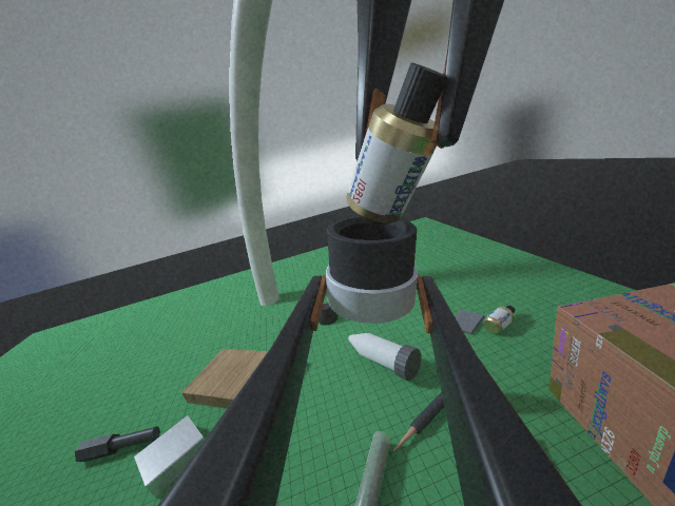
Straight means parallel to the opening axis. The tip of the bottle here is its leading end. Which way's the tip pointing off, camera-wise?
Away from the camera.
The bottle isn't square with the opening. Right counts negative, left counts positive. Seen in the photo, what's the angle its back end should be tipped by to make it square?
19°
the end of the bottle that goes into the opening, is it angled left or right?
left
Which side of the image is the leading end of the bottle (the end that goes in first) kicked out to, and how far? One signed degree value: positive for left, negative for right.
19°
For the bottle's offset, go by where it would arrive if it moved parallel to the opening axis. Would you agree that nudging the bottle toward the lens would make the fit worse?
No
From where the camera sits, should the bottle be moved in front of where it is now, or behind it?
in front
